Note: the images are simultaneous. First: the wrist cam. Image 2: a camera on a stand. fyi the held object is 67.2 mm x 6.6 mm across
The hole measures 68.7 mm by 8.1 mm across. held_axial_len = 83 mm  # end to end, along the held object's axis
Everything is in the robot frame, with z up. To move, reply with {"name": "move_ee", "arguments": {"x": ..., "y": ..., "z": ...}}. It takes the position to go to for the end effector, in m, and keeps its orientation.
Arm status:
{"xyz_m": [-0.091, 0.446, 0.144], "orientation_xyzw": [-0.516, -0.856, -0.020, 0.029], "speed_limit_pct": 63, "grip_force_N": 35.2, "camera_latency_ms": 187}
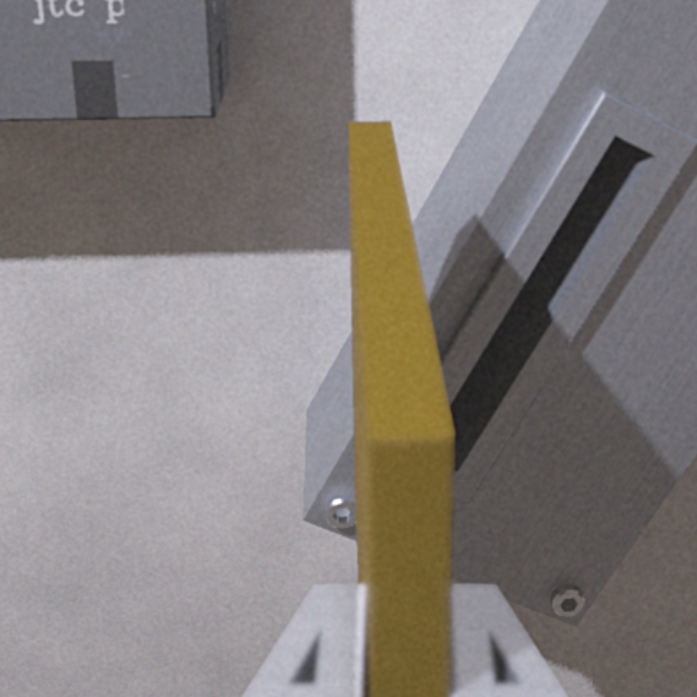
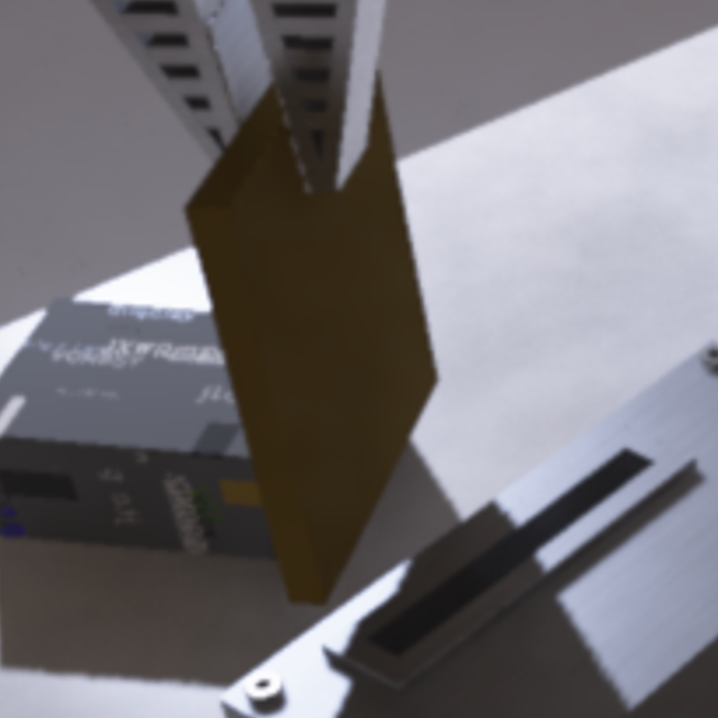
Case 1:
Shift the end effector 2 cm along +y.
{"name": "move_ee", "arguments": {"x": -0.091, "y": 0.466, "z": 0.144}}

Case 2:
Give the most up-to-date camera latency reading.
187 ms

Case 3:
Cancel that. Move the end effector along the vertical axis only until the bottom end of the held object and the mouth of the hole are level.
{"name": "move_ee", "arguments": {"x": -0.091, "y": 0.446, "z": 0.136}}
